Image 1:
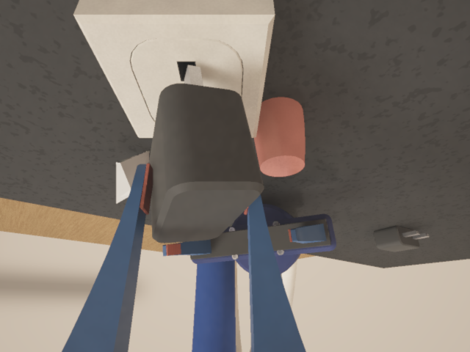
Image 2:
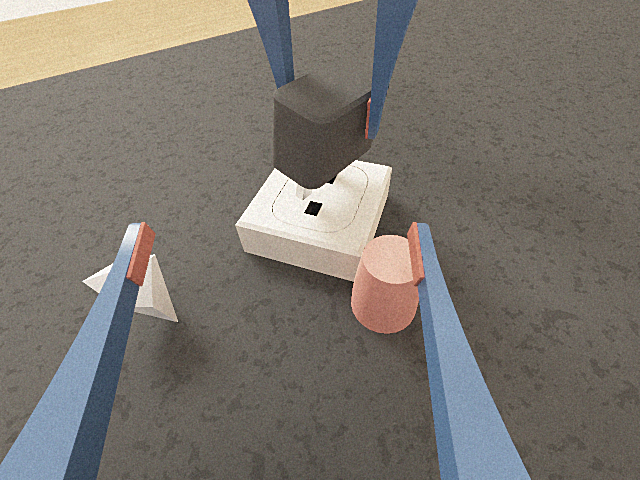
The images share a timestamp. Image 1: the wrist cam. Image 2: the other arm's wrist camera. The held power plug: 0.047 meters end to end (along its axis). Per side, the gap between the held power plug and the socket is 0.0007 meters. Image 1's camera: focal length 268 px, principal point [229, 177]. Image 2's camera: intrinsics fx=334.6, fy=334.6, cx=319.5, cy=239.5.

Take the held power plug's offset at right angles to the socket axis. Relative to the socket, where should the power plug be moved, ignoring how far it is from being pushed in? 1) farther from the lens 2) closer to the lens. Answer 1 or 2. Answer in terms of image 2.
2
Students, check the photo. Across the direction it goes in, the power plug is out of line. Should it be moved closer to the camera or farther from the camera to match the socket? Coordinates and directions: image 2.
Closer
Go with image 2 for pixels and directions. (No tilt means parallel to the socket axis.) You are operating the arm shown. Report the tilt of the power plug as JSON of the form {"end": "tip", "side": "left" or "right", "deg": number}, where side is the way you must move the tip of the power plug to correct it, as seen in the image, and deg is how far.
{"end": "tip", "side": "right", "deg": 9}
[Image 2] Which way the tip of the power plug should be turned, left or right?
It should be turned to the right.
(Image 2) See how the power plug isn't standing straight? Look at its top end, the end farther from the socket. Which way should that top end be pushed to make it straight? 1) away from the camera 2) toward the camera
1
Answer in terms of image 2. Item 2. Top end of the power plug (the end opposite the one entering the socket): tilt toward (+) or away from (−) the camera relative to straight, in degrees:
3°
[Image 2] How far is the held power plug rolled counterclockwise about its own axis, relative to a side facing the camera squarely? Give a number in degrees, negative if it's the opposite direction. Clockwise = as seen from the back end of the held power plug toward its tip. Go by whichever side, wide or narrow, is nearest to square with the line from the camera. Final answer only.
-33
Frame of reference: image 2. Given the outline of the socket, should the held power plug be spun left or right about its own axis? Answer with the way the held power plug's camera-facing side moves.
right
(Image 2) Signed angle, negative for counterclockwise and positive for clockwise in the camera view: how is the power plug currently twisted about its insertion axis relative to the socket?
19°
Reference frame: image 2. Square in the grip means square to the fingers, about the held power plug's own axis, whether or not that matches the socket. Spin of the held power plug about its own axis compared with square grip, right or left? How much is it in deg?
19° left
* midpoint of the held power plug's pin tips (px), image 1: [185, 96]
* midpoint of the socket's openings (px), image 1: [192, 95]
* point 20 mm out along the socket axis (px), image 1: [188, 139]
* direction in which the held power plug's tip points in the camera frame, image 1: [-0.17, -0.88, 0.44]
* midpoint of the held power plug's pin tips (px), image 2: [319, 183]
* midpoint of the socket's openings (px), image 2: [321, 192]
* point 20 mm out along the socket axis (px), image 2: [320, 156]
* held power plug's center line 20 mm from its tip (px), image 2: [325, 148]
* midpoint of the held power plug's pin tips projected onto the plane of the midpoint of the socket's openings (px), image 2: [319, 188]
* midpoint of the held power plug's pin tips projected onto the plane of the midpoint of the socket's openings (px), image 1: [185, 90]
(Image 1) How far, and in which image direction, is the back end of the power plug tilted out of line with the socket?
9° to the right
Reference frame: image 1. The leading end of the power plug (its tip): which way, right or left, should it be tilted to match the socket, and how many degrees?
Right, 9°
